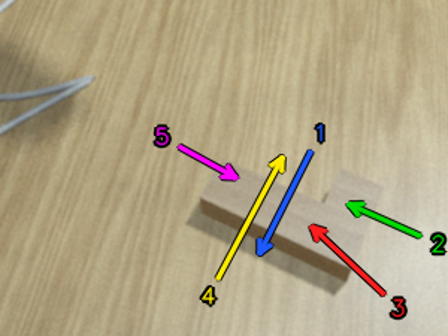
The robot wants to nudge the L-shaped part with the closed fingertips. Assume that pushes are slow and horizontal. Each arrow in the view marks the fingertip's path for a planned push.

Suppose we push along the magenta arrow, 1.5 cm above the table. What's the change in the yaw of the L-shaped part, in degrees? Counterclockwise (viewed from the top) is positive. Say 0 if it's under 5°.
0
